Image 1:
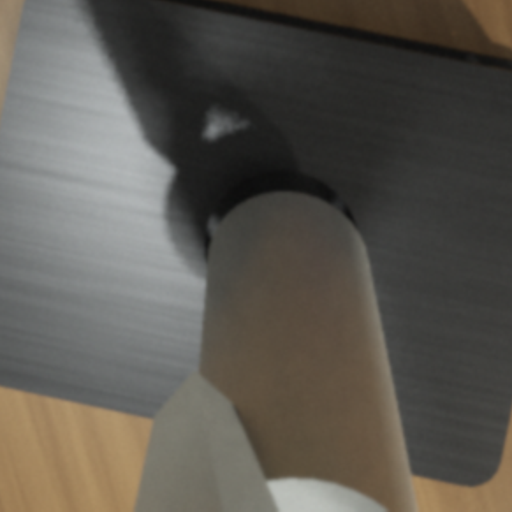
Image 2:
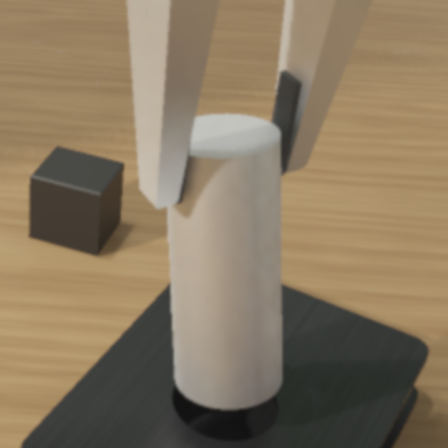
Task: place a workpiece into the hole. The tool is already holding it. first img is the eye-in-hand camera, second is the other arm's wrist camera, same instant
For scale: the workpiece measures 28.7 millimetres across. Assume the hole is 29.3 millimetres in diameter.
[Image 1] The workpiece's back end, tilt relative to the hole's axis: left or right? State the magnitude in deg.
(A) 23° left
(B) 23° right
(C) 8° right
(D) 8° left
D

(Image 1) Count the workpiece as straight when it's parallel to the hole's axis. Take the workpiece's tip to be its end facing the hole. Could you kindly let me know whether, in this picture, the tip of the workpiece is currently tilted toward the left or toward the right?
The tip is tilted toward the right.

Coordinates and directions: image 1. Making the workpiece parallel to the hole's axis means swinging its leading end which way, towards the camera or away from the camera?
Away

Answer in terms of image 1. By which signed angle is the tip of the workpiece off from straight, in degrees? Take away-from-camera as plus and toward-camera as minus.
-7°

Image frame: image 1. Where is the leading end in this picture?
(287, 265)

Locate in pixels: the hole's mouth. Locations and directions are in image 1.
(282, 247)

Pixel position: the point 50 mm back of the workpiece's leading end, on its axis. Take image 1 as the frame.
(298, 462)

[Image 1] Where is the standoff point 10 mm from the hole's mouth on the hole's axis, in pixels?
(289, 268)

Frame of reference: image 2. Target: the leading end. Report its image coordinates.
(228, 376)

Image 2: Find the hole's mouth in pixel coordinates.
(225, 401)

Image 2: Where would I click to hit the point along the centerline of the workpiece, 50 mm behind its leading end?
(223, 210)

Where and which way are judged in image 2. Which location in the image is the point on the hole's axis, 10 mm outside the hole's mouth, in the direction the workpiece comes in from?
(228, 373)

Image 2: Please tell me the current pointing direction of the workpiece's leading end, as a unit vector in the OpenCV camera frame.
[0.06, 0.93, 0.36]

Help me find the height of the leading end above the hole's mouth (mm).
8.8 mm

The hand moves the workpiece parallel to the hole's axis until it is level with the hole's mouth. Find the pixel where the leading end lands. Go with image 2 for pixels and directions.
(225, 400)

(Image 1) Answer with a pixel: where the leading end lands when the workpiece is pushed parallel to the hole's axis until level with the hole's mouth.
(281, 247)
